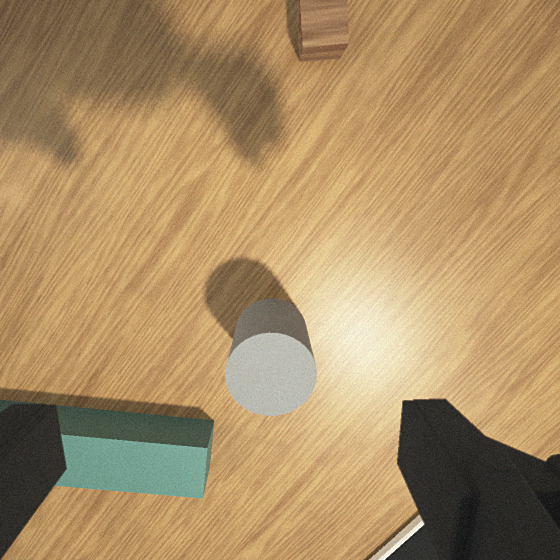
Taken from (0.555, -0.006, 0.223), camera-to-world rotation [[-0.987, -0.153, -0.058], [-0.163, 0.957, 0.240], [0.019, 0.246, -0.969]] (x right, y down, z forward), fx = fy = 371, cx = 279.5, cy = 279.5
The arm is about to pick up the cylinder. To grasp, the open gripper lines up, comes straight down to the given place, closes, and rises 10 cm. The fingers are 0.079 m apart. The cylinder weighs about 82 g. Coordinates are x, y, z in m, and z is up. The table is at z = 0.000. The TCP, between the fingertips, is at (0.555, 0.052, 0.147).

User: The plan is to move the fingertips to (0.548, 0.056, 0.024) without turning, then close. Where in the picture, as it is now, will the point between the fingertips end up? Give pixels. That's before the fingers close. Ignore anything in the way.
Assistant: (267, 300)

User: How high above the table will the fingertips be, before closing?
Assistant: 0.024 m

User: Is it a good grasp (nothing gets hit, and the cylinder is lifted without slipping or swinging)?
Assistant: No.

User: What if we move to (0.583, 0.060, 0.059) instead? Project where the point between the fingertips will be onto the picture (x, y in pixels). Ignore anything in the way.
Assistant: (191, 319)

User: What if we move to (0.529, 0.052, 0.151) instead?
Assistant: (344, 461)

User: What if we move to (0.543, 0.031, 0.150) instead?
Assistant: (301, 369)

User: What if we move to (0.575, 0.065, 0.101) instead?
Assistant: (187, 374)

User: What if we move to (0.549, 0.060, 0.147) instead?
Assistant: (254, 467)

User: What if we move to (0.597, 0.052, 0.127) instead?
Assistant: (92, 369)

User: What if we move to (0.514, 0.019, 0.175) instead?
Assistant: (520, 401)

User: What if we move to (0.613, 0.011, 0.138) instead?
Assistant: (4, 216)
